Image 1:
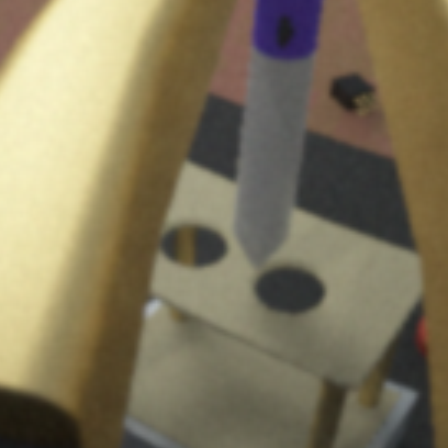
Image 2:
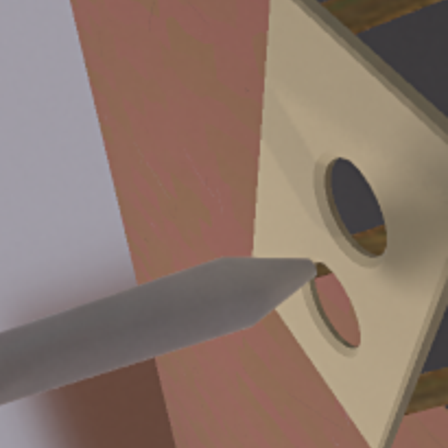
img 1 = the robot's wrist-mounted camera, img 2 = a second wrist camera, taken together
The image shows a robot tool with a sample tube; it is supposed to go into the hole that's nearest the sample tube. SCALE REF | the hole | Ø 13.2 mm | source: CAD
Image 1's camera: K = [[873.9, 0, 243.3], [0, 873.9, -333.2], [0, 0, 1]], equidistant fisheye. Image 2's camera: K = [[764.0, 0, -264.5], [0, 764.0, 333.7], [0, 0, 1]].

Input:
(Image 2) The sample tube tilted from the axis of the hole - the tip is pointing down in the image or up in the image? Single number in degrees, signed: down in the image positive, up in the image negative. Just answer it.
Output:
0
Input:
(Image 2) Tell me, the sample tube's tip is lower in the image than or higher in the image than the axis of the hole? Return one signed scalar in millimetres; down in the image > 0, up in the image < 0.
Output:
+5.4
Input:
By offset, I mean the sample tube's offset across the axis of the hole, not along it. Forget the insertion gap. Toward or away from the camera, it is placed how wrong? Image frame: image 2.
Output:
Too far away from the camera
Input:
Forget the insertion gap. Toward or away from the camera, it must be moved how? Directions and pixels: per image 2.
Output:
Toward the camera
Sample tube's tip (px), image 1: x=256, y=263
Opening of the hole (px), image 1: x=290, y=286
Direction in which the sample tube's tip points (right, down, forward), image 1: [-0.08, 0.99, 0.12]
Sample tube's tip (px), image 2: x=311, y=267
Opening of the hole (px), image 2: x=347, y=210
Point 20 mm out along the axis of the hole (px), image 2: x=176, y=267
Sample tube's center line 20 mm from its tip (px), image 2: x=149, y=319
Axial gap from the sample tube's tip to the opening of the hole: 4.6 mm
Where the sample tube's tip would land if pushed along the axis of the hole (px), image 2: x=351, y=254
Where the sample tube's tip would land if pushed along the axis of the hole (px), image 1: x=254, y=280
